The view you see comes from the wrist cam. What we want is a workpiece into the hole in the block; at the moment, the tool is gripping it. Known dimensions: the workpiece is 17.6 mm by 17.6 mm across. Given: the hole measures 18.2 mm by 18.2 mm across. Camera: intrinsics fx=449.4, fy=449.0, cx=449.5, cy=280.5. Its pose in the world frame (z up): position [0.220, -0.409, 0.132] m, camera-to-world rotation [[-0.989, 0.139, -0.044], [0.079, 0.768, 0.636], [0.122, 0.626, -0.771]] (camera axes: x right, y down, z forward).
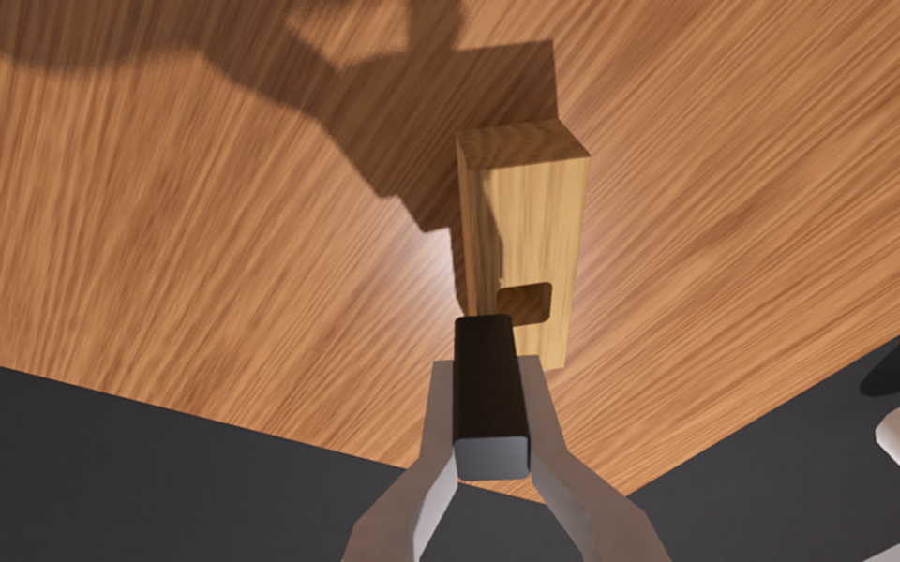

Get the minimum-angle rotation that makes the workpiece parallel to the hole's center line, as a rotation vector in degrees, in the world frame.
[-4, -8, 0]
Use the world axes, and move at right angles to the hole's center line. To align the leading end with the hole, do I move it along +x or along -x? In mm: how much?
14.8 mm -x
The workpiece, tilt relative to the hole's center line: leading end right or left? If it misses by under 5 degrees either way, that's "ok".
right
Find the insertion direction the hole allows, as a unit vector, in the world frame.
[0.00, 0.00, -1.00]
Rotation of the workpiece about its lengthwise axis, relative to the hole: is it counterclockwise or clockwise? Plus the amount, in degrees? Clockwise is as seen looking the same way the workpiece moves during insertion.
1 degree counterclockwise
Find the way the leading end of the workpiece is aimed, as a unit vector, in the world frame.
[-0.13, 0.08, -0.99]
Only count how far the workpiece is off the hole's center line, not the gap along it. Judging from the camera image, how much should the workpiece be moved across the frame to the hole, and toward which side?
15.0 mm toward the right
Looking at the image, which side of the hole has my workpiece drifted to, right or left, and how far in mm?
Left, 15.0 mm
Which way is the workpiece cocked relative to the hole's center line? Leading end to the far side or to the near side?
far side
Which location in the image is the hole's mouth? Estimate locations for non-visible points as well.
(524, 305)
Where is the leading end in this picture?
(483, 336)
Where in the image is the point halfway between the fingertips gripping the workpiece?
(486, 374)
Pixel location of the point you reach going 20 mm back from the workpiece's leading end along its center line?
(487, 385)
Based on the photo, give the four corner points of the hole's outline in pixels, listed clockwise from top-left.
(496, 288), (553, 280), (549, 321), (496, 329)
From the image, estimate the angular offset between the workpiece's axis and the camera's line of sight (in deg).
42
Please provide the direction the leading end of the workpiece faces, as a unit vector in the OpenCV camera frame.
[0.01, -0.58, 0.82]
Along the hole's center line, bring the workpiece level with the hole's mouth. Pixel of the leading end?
(479, 317)
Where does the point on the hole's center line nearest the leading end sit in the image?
(530, 324)
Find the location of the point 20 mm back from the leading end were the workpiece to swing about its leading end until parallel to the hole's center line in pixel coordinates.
(496, 387)
